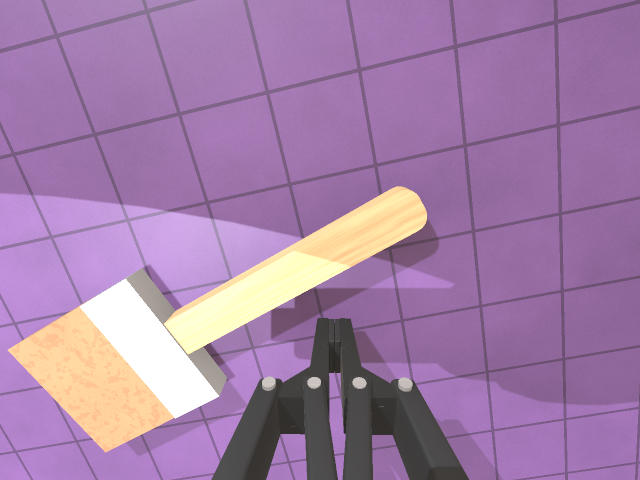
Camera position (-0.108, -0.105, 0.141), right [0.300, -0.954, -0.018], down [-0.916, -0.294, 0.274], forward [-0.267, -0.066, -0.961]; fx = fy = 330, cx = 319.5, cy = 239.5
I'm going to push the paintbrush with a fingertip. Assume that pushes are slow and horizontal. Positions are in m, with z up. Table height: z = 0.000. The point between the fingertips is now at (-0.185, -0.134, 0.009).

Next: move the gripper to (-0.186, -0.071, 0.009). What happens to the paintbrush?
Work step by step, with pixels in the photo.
The push goes from (333, 333) to (198, 297).
In the photo, it goes mostly left.
The center of mass is at (177, 334). Projected to the push's height, it's at (174, 337).
The push's line passes above the center of mass.
Pushing left, above the center of mass, turns it counterclockwise.
Answer: It slides, and turns counterclockwise by about 25° (seen from above).
